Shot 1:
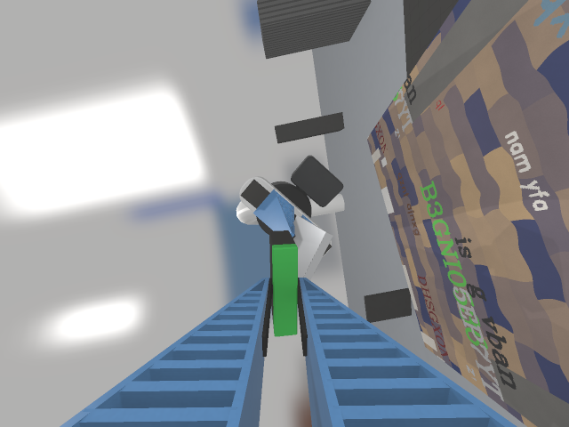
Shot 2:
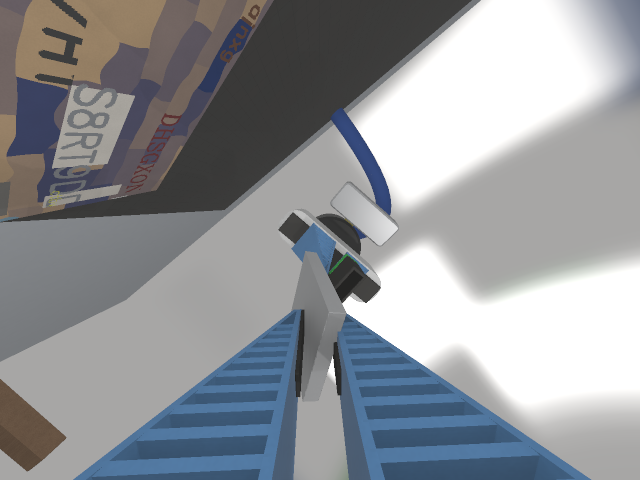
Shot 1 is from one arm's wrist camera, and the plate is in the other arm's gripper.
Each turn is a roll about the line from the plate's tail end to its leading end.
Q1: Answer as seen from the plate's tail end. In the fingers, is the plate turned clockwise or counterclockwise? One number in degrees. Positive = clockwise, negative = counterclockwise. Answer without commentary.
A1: 15

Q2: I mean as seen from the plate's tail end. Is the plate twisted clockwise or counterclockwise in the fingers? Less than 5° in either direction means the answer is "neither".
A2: clockwise

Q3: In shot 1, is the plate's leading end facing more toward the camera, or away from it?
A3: toward

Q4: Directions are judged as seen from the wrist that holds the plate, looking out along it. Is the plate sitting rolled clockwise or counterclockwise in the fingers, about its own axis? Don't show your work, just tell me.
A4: clockwise
